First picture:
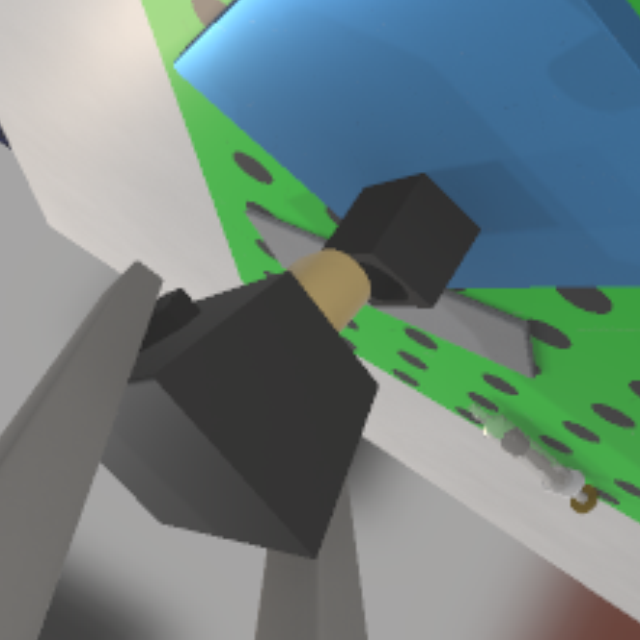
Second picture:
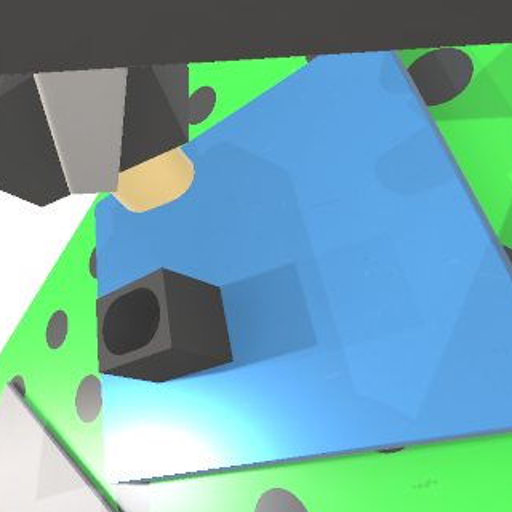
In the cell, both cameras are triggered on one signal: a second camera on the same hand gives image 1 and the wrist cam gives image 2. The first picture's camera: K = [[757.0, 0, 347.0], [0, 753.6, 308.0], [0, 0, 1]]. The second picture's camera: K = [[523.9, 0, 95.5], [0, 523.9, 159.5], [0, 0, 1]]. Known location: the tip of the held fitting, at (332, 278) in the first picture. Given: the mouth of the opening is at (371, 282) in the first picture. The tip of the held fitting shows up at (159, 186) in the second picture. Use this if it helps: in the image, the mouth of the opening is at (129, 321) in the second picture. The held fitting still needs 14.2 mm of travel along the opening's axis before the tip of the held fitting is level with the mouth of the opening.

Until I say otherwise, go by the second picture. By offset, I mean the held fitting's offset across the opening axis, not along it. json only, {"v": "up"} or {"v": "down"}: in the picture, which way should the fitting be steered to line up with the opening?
{"v": "down"}

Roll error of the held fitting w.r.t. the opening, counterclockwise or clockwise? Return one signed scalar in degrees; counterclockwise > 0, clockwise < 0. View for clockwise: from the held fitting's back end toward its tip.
0

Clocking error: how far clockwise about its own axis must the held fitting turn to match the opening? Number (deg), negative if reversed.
0

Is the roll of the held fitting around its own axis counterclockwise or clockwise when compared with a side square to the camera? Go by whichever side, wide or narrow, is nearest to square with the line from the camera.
Clockwise

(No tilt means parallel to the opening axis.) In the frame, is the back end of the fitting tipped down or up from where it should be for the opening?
up

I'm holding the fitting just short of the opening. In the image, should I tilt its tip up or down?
Up

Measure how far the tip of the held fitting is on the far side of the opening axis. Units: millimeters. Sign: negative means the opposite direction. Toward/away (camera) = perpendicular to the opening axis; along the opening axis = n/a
-12.1

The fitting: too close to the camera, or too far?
Too close

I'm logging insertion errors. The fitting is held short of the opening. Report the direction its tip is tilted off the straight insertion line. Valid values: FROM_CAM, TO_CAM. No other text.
FROM_CAM

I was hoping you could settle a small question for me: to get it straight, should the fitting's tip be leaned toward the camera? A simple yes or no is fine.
Yes
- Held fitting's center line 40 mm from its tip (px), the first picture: (172, 448)
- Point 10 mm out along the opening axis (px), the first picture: (347, 319)
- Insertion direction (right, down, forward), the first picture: [0.52, -0.81, 0.27]
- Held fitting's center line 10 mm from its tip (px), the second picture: (133, 158)
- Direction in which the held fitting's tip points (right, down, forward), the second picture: [0.61, 0.62, 0.49]
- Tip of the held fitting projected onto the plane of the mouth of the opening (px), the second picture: (202, 206)
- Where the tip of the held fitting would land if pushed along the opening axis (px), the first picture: (375, 215)
